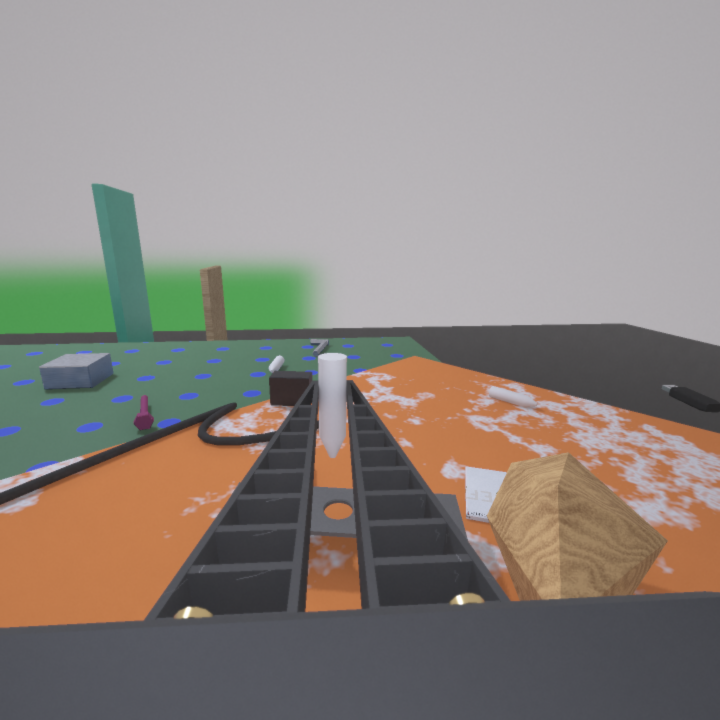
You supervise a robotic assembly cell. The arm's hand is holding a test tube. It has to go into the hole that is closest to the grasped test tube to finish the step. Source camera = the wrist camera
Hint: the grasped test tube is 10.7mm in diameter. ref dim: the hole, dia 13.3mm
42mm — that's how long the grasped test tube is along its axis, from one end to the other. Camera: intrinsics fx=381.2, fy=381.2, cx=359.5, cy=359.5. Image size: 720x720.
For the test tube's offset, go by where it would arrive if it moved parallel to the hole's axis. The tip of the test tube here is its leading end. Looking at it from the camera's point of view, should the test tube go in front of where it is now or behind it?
behind

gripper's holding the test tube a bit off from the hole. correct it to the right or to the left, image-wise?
to the right
